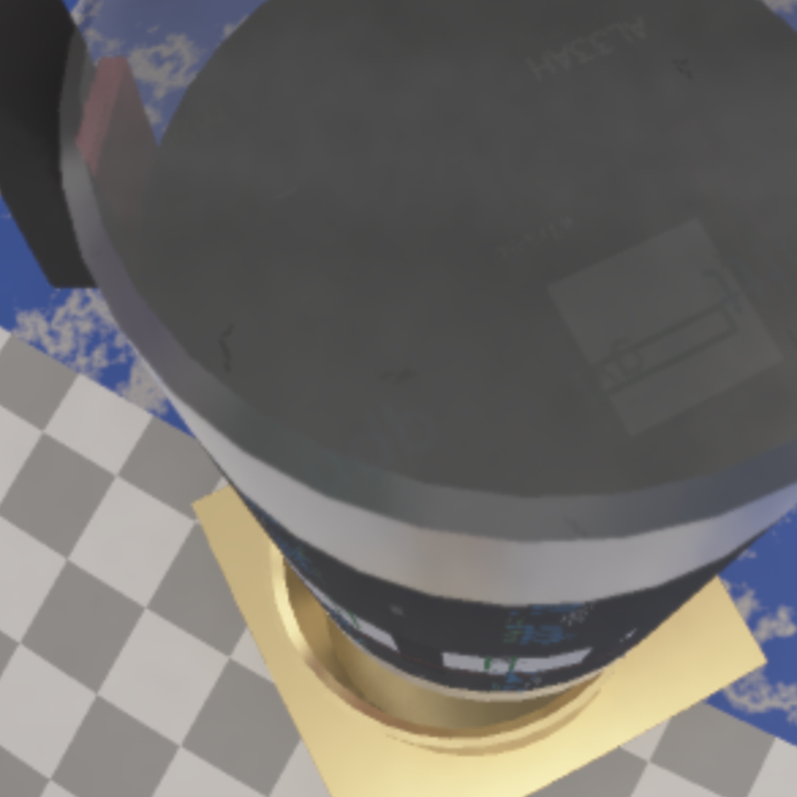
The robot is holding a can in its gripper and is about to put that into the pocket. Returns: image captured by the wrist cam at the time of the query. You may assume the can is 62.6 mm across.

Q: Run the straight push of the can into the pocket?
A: No. Tilt the can's rear end 3° left, pivoting on its leading end. Move the can 7.9 mm left. Then push it straight in.
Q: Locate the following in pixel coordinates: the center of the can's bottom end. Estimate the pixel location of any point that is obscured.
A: x=495, y=501
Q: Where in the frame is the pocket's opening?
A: x=457, y=548
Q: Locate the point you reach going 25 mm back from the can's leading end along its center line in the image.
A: x=499, y=457
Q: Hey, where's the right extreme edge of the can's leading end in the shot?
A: x=680, y=502
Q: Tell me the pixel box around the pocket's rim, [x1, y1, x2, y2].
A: [281, 380, 635, 727]
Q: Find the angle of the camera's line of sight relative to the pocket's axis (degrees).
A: 12
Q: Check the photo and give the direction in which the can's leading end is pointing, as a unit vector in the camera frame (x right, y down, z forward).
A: [-0.05, 0.34, 0.94]
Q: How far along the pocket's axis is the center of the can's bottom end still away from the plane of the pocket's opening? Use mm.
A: Can't tell exactly when looking along the axis: probably 16 to 39 mm. A look from the side would help.
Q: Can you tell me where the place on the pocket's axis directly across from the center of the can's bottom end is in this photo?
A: x=444, y=504
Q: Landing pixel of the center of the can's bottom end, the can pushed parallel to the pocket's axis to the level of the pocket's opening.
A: x=500, y=546
